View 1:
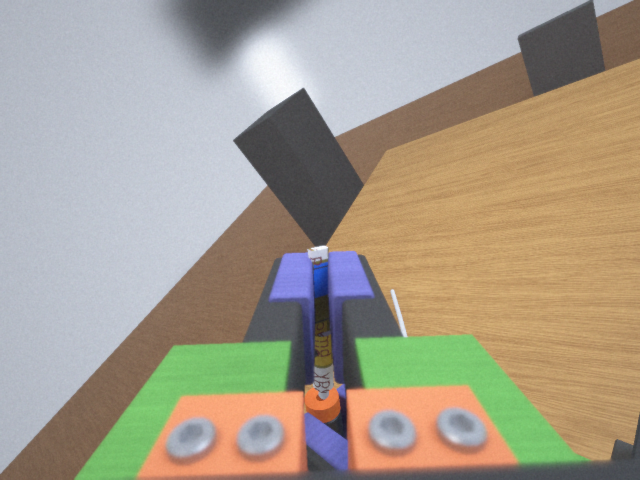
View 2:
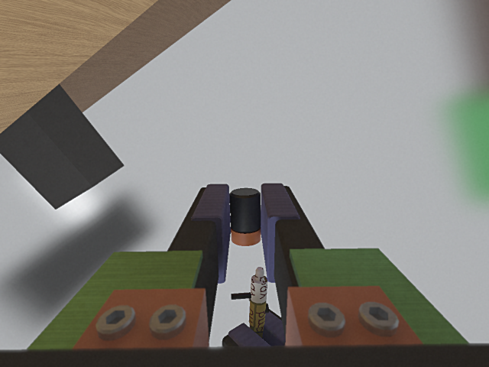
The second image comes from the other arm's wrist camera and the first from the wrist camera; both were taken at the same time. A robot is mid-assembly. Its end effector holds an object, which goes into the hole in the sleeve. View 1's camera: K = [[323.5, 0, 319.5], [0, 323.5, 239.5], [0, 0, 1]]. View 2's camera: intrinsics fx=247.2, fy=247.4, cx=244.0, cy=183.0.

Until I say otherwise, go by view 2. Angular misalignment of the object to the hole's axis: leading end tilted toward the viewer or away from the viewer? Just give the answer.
away
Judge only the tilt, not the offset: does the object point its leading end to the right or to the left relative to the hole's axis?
right
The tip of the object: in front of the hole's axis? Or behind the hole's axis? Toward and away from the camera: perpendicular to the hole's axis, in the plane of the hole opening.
in front
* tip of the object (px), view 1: (323, 396)
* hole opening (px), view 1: (321, 396)
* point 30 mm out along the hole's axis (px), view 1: (311, 333)
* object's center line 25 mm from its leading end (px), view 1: (321, 337)
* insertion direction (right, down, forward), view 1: [0.13, 0.96, 0.25]
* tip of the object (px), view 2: (260, 268)
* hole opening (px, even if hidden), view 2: (246, 238)
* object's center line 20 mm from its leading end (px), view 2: (257, 307)
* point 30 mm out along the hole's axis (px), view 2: (247, 292)
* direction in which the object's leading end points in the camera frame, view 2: [0.05, -0.98, -0.18]
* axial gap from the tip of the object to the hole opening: 9.8 mm
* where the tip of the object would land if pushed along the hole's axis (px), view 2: (259, 249)
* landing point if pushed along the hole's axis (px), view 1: (327, 417)
